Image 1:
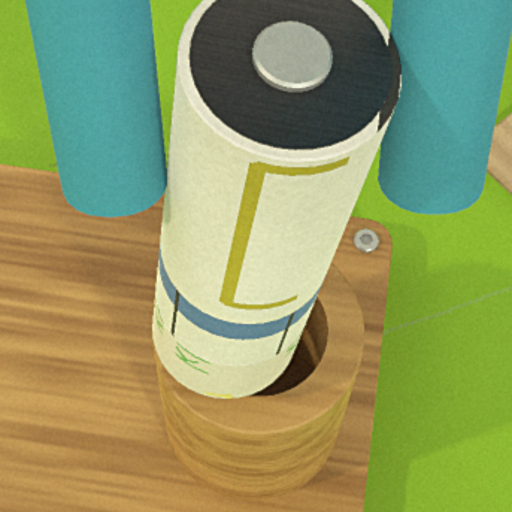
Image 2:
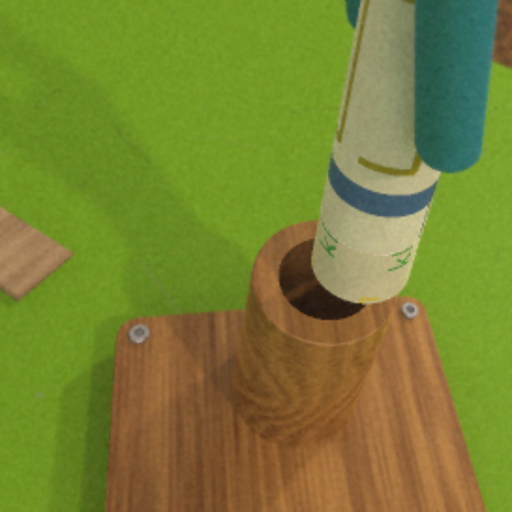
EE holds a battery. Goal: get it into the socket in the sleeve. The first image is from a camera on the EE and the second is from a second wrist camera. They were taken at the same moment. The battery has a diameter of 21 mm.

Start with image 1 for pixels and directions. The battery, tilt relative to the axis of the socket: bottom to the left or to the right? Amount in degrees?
left, 5 degrees
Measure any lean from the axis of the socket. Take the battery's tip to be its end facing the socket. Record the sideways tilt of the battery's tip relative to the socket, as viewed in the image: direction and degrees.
Left, 5°
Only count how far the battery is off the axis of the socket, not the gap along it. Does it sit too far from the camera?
No.
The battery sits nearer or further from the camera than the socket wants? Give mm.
Nearer, 4.1 mm.
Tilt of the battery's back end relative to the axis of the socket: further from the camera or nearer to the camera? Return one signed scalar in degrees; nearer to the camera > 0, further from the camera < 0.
0
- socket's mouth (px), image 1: (258, 329)
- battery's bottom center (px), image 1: (224, 329)
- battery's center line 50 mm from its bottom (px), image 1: (265, 164)
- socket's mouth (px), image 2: (327, 277)
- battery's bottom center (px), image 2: (360, 264)
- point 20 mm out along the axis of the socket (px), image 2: (344, 218)
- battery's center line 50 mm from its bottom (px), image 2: (409, 67)
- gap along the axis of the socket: 10.3 mm
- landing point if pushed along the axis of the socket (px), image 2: (351, 293)
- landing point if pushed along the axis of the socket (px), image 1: (224, 353)
